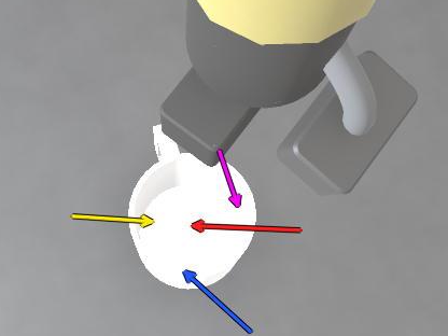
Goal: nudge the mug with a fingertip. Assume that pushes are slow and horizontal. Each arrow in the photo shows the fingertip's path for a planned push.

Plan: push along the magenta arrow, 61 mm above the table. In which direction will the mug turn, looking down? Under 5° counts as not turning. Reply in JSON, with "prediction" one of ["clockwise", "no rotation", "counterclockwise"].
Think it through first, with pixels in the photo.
The push goes from (219, 151) to (237, 205).
In the photo, it goes mostly down.
The center of mass is at (188, 219). Projected to the push's height, it's at (188, 213).
The push's line passes right of the center of mass.
Pushing down, right of the center of mass, turns it clockwise.
Answer: {"prediction": "clockwise"}
